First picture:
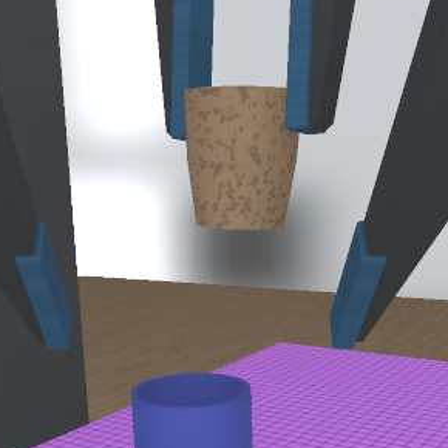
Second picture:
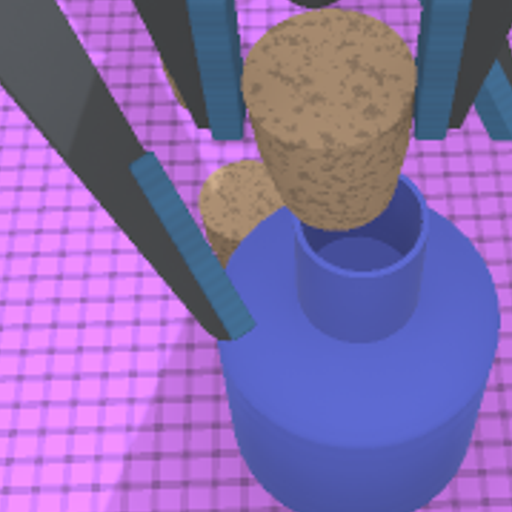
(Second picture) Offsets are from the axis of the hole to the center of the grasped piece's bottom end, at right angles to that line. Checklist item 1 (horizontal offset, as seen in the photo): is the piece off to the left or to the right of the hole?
Left

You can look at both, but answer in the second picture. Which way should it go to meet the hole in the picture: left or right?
Right

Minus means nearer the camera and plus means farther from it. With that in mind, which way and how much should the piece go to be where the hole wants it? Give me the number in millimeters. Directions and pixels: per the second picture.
+16 mm

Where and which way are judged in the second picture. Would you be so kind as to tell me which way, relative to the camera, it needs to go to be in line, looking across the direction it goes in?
Away from the camera

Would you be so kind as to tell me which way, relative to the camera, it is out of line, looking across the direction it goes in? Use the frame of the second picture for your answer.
Toward the camera

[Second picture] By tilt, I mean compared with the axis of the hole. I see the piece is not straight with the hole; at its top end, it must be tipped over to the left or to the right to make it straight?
It must be tipped to the right.

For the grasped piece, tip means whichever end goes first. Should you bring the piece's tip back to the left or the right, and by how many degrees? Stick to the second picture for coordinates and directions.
The left, 3°
